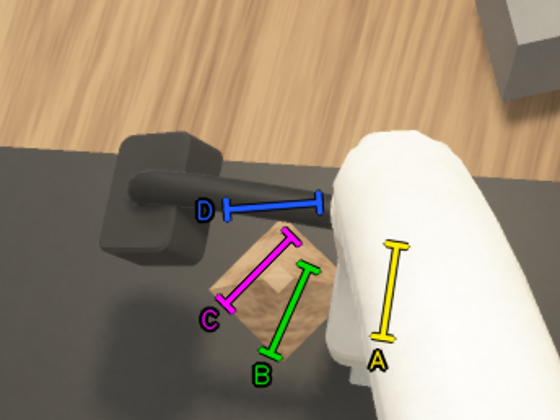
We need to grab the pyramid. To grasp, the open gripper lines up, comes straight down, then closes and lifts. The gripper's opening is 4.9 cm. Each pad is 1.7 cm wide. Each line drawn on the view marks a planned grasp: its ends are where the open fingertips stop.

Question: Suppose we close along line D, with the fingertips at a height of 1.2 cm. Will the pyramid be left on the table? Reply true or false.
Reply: true
